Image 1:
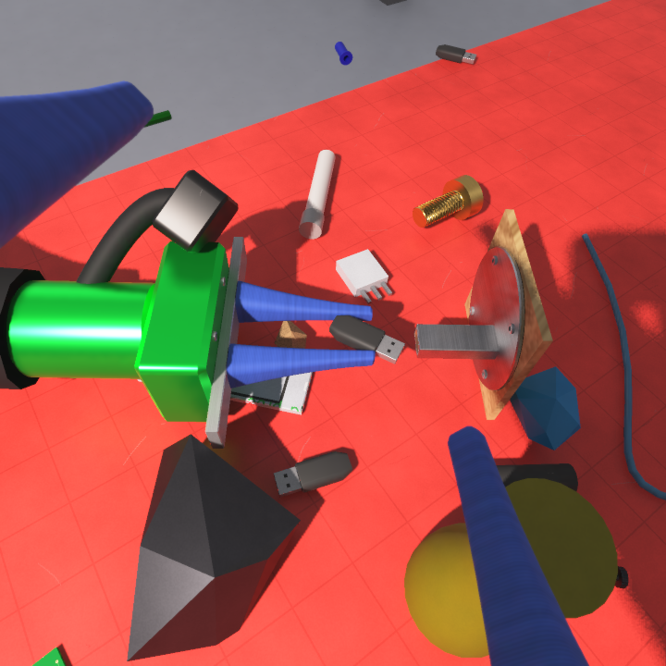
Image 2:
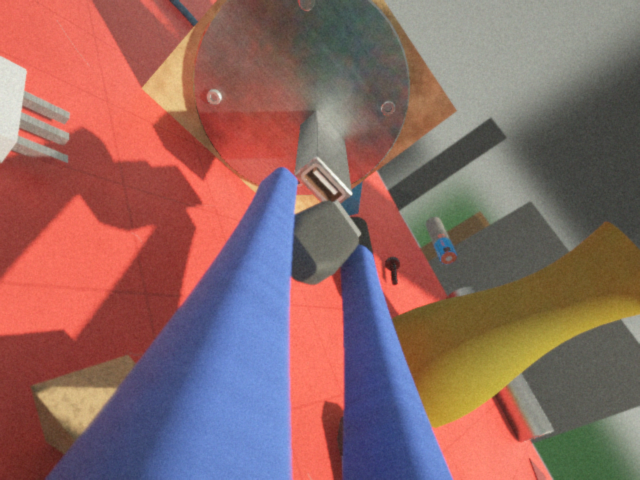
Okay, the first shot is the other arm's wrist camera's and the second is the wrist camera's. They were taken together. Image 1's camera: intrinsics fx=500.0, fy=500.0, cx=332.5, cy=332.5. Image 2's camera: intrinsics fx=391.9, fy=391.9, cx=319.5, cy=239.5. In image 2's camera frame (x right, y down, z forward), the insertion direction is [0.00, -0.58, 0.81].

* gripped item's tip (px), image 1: (400, 354)
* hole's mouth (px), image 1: (416, 340)
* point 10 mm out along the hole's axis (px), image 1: (398, 340)
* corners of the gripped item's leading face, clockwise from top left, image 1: (405, 343), (403, 347), (395, 364), (396, 360)
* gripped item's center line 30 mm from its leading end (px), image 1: (349, 330)
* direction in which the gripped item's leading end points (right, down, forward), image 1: [0.89, 0.41, -0.22]
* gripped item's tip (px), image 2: (343, 221)
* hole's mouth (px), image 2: (323, 185)
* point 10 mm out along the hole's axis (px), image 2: (323, 202)
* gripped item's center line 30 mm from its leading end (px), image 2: (310, 245)
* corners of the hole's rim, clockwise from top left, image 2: (303, 176), (316, 165), (343, 194), (330, 204)
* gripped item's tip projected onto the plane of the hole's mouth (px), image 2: (342, 203)
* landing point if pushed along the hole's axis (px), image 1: (418, 354)
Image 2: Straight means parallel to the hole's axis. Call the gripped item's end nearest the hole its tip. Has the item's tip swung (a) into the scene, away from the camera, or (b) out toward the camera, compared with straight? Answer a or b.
a
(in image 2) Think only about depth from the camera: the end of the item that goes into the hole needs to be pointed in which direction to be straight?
Toward the camera
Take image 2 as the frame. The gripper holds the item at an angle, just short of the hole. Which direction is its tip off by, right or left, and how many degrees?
Right, 16 degrees
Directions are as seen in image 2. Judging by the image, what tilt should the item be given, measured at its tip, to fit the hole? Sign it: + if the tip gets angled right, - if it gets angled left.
-16°
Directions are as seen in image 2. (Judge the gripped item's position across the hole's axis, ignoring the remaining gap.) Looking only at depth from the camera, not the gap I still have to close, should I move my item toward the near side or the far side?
Toward the near side.
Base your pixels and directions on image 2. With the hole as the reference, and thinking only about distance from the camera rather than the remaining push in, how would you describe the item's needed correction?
Closer to the camera
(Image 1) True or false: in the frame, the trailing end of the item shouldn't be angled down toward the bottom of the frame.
False
